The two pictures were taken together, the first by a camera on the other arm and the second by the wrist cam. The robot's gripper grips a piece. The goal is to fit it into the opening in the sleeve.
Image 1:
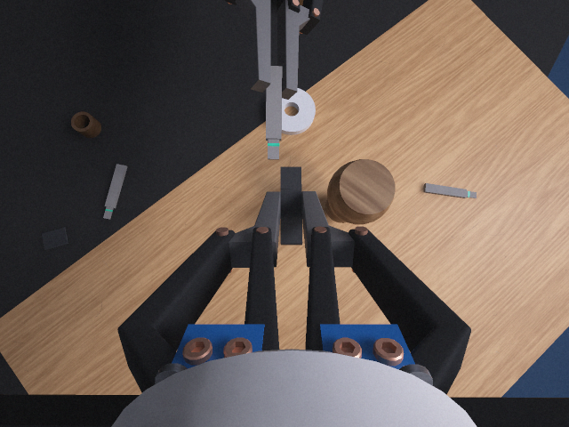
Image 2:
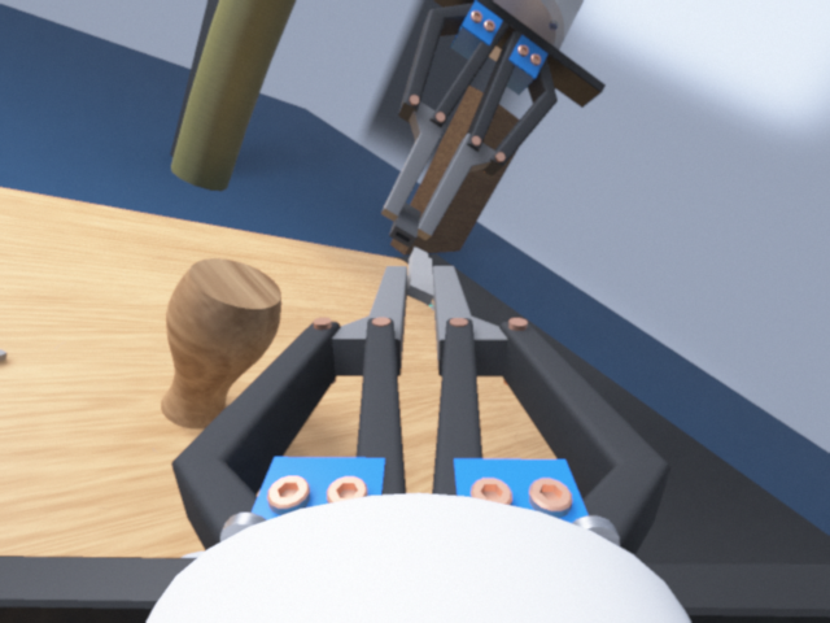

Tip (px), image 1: (273, 159)
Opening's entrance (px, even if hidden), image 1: (290, 168)
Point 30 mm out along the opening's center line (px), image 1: (290, 120)
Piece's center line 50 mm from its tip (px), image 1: (274, 75)
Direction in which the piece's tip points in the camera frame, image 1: [0.00, 0.99, -0.12]
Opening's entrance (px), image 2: (402, 236)
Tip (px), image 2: (420, 251)
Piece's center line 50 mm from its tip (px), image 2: (420, 290)
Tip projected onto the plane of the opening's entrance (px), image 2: (421, 246)
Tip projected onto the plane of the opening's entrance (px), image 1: (273, 168)
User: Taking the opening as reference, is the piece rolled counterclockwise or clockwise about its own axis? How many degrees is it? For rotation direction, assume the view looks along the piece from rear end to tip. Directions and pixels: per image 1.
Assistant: Counterclockwise, 5°
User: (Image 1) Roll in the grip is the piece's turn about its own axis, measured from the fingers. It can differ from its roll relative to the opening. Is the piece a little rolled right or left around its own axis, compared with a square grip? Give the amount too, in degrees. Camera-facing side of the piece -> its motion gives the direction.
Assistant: Left, 26°
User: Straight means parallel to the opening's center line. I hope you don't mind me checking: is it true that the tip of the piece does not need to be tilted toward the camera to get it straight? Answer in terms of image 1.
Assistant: No
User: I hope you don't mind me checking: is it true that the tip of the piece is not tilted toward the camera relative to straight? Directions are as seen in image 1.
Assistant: Yes
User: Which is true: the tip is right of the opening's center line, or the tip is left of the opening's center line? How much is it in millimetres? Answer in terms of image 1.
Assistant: Left, 9.8 mm
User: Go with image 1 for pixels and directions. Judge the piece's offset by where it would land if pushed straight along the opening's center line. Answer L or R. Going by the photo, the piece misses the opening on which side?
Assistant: L
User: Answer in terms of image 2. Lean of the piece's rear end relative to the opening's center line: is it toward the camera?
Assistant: Yes
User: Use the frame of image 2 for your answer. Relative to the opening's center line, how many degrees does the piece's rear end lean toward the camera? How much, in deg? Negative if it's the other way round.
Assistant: 6
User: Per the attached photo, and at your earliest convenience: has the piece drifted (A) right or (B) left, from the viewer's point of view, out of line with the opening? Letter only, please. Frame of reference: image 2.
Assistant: A
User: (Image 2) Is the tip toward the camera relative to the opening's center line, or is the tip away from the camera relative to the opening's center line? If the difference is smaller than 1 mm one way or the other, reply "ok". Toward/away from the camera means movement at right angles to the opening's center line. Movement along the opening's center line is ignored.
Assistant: Away
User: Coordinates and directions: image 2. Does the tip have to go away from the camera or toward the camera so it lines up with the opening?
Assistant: Toward
